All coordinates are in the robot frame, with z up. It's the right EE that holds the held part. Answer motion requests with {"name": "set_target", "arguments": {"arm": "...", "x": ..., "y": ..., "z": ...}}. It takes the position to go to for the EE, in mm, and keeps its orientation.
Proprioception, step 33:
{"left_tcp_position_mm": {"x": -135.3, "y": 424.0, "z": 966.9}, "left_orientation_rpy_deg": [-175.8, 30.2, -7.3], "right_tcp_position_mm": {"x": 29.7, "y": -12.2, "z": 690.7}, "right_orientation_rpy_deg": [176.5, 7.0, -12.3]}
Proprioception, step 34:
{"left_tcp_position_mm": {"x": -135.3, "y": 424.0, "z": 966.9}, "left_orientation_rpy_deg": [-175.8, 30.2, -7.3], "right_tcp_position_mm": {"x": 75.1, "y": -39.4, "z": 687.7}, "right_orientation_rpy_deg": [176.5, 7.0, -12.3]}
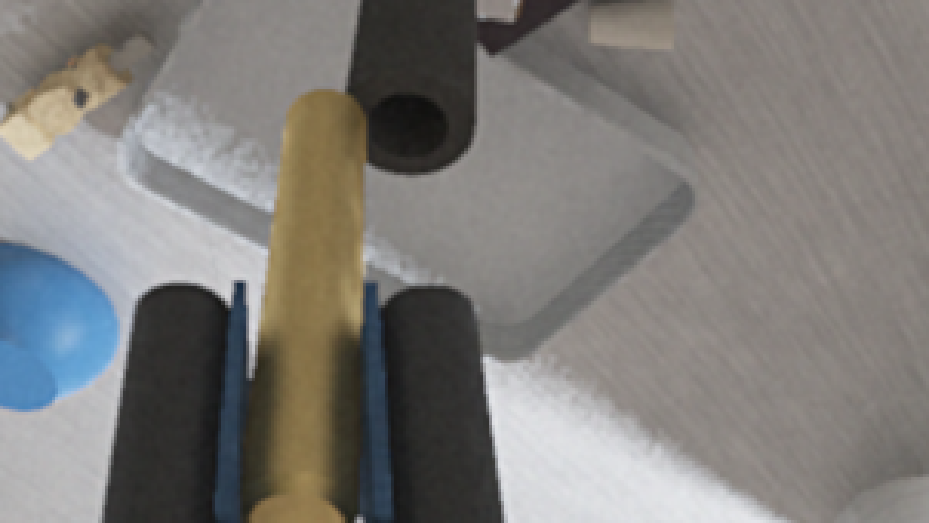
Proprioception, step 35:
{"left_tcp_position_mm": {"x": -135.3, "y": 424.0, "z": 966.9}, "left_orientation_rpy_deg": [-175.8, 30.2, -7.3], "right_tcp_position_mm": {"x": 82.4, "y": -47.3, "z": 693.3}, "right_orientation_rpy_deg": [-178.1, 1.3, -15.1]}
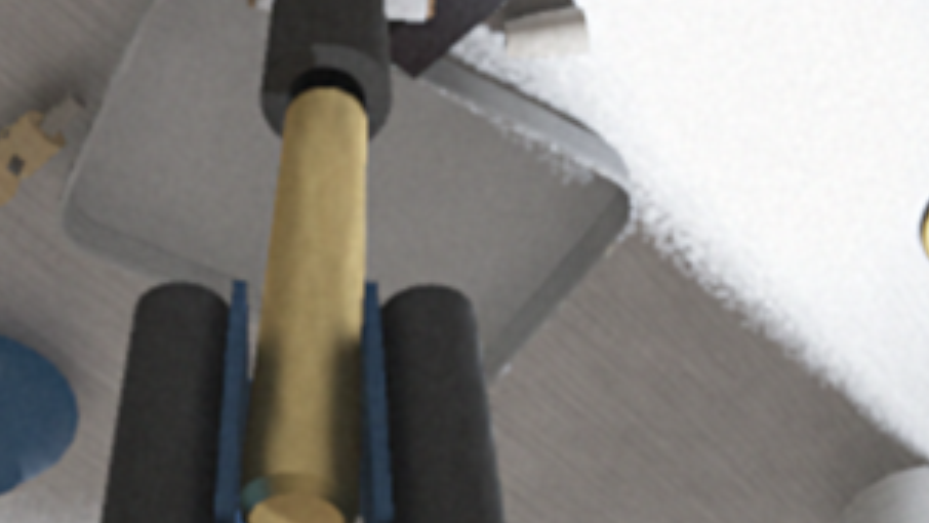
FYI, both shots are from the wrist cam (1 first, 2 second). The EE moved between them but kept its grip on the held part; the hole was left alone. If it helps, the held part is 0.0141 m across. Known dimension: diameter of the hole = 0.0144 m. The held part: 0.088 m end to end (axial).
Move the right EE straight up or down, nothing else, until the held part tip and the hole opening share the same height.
{"name": "set_target", "arguments": {"arm": "right", "x": 82.4, "y": -47.3, "z": 687.2}}
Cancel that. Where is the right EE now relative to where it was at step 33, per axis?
{"x": 52.7, "y": -35.1, "z": 2.6}
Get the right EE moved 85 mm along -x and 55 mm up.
{"name": "set_target", "arguments": {"arm": "right", "x": -2.6, "y": -47.3, "z": 748.3}}
